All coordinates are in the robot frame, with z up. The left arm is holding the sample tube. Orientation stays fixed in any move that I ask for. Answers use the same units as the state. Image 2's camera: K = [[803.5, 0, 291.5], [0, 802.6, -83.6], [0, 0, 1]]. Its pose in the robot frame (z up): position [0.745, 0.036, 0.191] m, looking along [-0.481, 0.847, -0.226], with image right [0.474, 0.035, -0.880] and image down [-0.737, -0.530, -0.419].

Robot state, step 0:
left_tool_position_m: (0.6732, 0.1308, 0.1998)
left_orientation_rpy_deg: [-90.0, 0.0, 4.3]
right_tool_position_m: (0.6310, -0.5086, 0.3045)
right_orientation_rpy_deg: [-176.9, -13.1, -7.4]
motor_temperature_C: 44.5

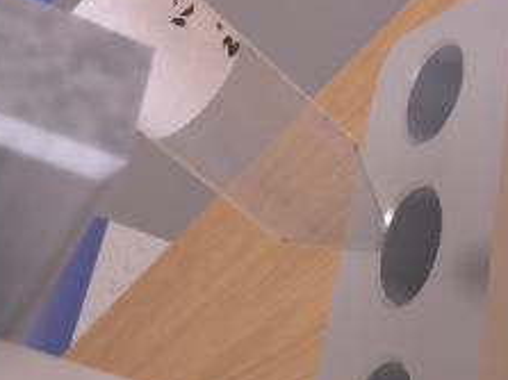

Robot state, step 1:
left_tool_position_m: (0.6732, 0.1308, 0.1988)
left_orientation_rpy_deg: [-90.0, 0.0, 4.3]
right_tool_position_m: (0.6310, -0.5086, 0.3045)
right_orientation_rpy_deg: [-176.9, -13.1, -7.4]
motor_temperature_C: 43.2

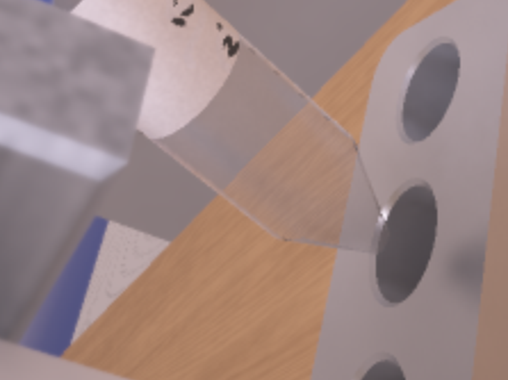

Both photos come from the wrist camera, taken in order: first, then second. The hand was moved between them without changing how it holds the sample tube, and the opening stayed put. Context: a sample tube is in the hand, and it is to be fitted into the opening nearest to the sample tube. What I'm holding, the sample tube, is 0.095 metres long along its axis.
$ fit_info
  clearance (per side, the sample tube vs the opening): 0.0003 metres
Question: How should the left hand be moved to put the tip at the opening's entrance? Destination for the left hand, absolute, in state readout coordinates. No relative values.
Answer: (0.6696, 0.1359, 0.1911)

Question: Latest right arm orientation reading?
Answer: [-176.9, -13.1, -7.4]

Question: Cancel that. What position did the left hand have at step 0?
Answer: (0.6732, 0.1308, 0.1998)
